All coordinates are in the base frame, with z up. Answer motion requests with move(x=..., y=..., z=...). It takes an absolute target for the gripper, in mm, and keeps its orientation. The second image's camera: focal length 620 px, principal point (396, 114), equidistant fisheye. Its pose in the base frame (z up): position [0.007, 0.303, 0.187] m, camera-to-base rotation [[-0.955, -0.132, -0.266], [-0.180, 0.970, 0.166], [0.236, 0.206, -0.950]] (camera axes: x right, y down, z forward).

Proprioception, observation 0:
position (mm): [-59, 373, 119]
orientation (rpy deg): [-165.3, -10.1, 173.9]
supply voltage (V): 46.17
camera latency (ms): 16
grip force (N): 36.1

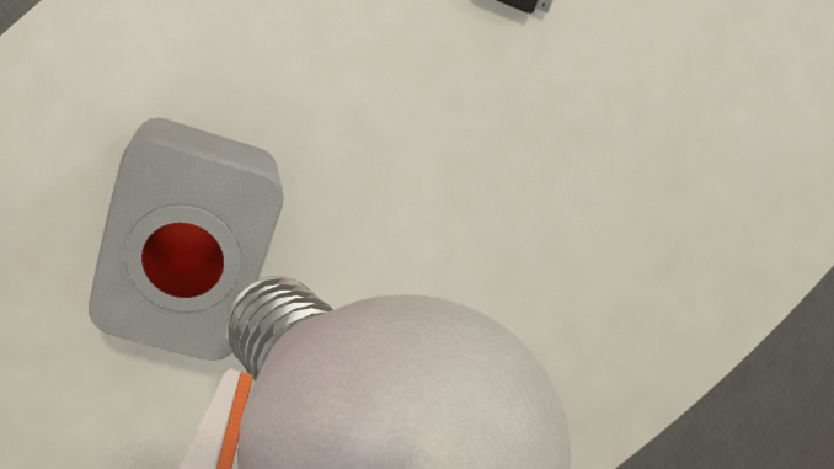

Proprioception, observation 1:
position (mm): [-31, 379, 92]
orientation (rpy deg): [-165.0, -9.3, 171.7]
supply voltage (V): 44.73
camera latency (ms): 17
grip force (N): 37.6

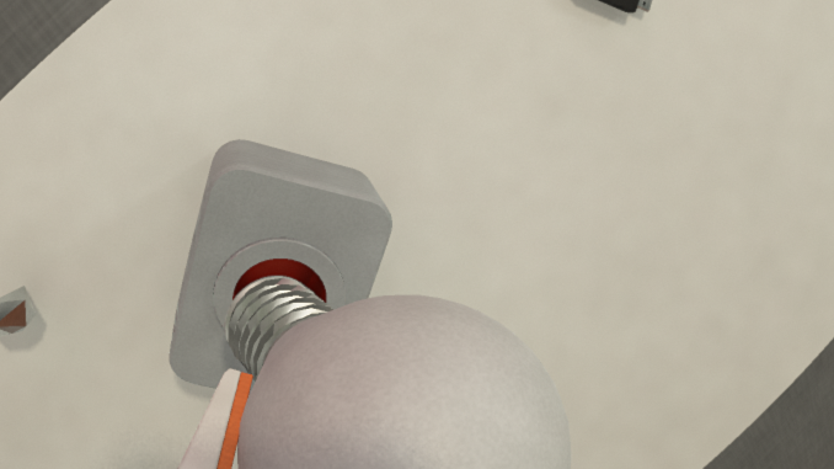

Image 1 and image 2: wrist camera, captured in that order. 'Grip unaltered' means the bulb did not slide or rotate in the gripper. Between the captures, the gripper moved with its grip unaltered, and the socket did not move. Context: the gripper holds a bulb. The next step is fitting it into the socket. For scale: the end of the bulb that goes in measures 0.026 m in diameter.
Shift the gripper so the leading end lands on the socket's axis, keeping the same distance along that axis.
move(x=-35, y=383, z=92)

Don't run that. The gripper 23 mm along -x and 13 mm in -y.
move(x=-54, y=366, z=92)

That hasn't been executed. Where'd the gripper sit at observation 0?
[-59, 373, 119]

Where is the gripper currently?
[-31, 379, 92]
